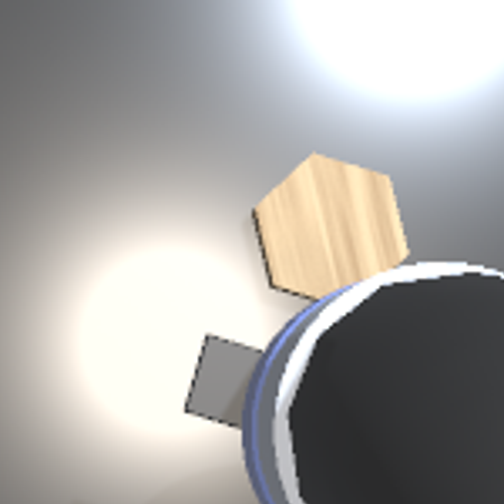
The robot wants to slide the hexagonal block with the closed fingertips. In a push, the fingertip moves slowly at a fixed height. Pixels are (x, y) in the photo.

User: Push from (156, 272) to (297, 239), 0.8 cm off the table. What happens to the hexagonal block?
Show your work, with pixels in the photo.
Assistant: In the photo, it goes mostly right.
The center of mass is at (329, 232).
The push's line passes through the center of mass.
Pushing right, through the center of mass, slides it with almost no turn.
Answer: It slides along with almost no turn.
